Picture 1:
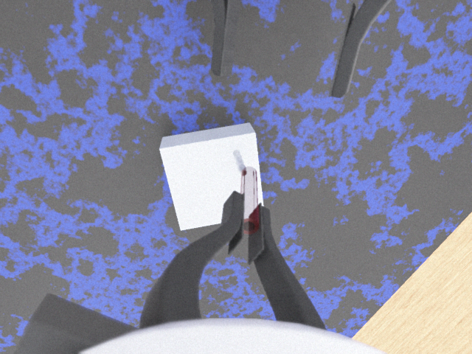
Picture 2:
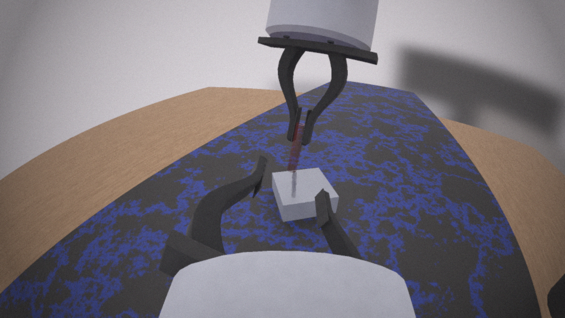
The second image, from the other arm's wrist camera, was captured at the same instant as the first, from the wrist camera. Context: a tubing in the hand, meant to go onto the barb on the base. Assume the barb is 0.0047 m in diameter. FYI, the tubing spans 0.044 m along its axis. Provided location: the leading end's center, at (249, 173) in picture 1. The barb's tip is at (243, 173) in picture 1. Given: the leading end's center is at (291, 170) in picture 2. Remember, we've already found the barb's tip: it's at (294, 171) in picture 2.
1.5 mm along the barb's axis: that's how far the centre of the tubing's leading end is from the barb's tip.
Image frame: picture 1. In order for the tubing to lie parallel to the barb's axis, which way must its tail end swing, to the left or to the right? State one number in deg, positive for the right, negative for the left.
10
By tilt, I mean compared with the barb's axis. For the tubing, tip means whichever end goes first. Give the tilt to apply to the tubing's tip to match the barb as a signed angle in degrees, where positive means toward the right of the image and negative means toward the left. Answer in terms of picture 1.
-10°
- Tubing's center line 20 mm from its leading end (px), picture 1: (248, 194)
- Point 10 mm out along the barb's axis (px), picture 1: (246, 181)
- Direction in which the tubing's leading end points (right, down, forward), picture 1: [0.04, -0.50, 0.86]
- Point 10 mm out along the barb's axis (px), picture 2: (295, 161)
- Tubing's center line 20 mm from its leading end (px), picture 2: (295, 150)
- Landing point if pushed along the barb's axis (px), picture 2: (291, 172)
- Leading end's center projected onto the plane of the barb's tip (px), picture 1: (248, 171)
